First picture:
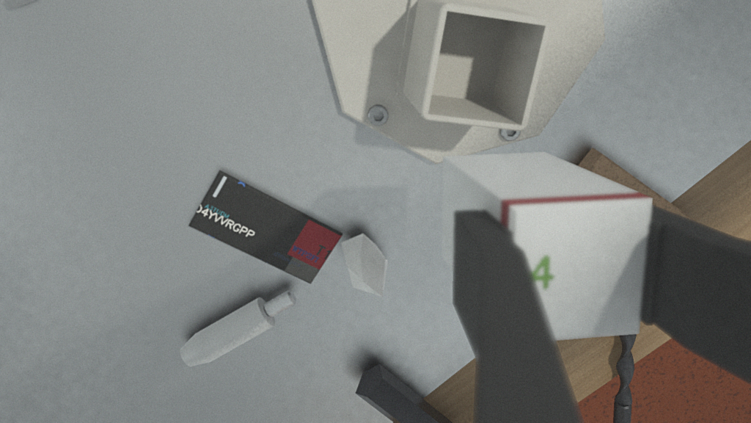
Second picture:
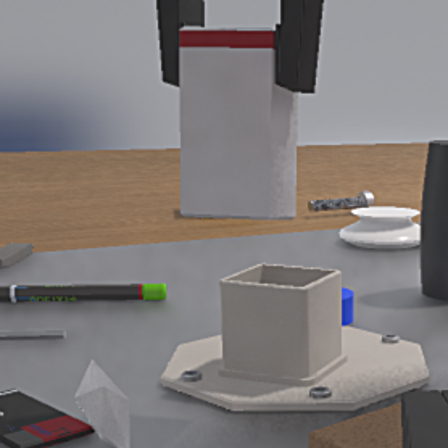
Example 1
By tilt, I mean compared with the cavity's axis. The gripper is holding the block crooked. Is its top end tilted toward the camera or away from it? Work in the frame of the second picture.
away
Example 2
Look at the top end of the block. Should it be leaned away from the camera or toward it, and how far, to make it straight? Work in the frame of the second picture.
Toward the camera, 8 degrees
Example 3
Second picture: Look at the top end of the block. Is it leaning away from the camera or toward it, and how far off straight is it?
Away from the camera, 8 degrees
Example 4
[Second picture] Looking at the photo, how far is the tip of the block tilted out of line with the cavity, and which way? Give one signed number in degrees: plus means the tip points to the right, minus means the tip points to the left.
-2°
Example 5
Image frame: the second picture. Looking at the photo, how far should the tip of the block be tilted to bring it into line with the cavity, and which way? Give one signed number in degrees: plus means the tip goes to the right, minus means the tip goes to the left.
2°
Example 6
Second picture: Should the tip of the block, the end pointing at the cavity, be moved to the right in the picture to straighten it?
Yes
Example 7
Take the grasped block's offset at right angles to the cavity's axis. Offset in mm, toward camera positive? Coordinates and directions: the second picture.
26.4 mm
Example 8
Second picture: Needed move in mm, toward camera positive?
-26.4 mm
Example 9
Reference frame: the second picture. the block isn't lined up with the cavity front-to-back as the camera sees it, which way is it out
forward, toward the camera
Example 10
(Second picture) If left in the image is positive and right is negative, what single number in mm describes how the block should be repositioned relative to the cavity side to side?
-12.0 mm
